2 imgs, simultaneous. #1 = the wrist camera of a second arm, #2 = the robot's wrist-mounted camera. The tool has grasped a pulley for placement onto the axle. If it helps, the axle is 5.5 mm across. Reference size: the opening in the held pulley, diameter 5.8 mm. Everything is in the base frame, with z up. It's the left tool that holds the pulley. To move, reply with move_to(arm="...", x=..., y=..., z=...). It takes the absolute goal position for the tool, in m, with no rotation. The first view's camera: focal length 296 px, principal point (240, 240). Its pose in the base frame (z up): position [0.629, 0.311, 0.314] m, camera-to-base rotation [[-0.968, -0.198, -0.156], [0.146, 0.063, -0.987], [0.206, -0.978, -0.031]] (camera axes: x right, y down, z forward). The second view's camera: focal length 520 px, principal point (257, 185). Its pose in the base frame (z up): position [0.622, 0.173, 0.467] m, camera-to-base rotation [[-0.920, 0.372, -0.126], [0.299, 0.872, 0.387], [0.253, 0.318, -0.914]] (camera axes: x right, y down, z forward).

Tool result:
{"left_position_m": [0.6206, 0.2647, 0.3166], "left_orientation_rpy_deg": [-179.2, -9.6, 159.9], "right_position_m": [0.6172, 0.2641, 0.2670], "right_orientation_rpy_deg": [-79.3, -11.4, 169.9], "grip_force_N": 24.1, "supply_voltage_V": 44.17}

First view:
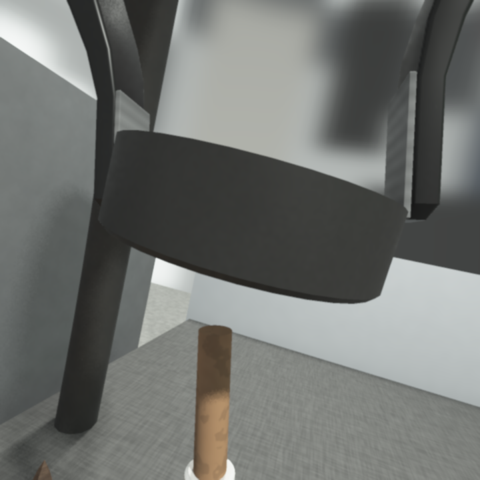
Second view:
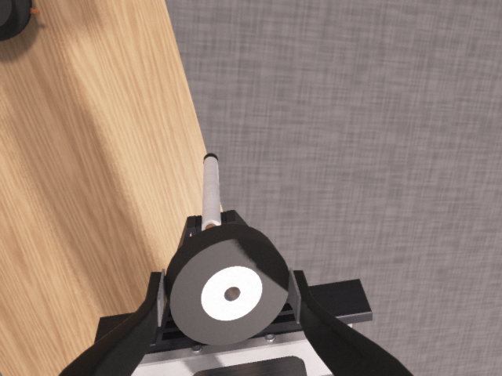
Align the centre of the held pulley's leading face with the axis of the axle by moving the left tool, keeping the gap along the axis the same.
move_to(arm="left", x=0.6236, y=0.2622, z=0.3160)
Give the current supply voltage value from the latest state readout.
44.17 V
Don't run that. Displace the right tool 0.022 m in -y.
move_to(arm="right", x=0.6172, y=0.2421, z=0.2670)
